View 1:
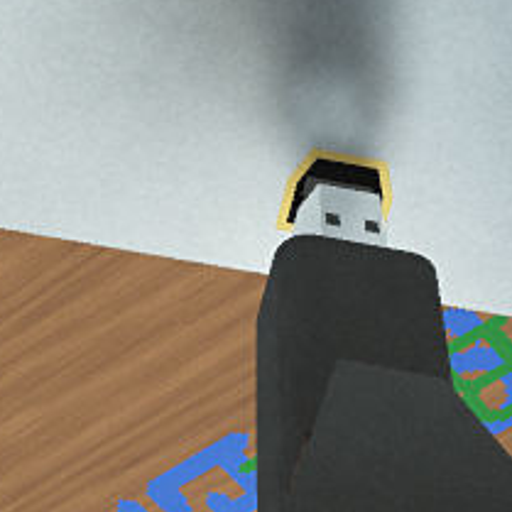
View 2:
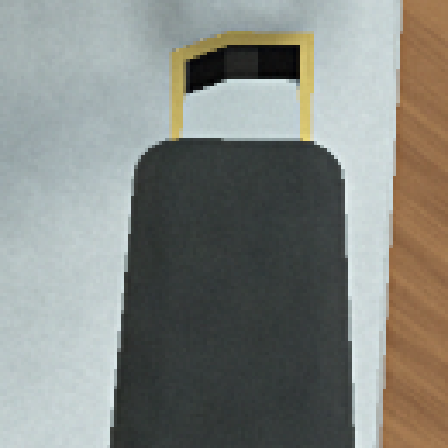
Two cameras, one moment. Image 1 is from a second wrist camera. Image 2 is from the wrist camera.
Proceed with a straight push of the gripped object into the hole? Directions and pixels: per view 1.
Yes. It's lined up and straight, so slide it straight in.

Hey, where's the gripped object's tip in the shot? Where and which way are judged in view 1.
(339, 221)

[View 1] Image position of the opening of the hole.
(338, 197)

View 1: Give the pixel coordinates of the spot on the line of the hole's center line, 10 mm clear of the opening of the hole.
(343, 258)

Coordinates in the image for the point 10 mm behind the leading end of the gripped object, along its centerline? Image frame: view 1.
(344, 285)

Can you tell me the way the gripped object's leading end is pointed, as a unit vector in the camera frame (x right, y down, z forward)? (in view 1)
[-0.05, -0.61, 0.79]

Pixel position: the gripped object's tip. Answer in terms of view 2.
(240, 131)

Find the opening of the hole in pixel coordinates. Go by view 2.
(241, 99)

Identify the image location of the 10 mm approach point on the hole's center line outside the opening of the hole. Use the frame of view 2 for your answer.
(239, 179)

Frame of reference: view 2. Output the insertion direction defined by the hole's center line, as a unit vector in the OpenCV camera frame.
[0.01, -0.57, 0.82]

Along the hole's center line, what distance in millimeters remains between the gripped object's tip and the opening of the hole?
4 mm

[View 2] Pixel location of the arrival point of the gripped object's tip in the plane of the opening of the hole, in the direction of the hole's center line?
(241, 100)

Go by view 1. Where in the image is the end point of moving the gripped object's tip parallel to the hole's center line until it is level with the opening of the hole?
(337, 196)

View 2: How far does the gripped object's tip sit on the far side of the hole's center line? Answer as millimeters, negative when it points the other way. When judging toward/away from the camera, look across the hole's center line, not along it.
0
